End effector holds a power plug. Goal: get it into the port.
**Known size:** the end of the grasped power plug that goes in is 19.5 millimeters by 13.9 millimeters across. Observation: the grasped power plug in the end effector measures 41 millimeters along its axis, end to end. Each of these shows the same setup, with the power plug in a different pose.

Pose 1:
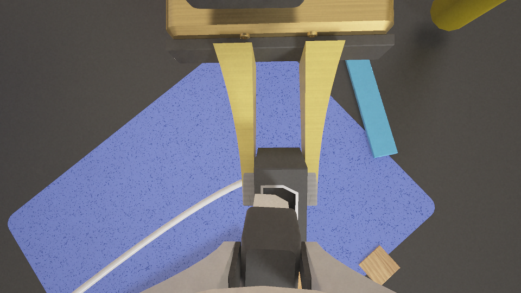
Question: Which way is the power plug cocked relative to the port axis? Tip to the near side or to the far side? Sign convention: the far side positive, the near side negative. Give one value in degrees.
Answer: 0

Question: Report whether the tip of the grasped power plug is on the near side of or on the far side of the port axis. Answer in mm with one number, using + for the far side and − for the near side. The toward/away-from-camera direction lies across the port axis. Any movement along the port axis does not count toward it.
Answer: 0

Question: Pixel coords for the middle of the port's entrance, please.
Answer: [279, 208]

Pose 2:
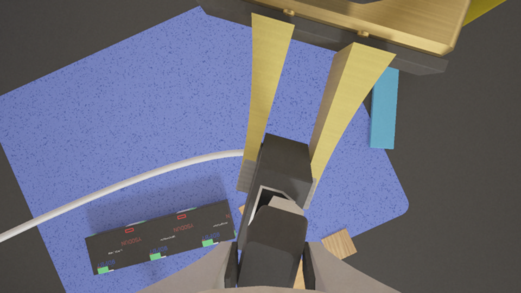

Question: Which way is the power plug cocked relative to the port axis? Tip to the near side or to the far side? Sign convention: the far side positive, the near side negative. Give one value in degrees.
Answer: 14

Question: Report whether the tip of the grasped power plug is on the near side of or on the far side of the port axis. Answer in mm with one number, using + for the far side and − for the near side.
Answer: 1

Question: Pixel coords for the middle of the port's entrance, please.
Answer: [272, 210]
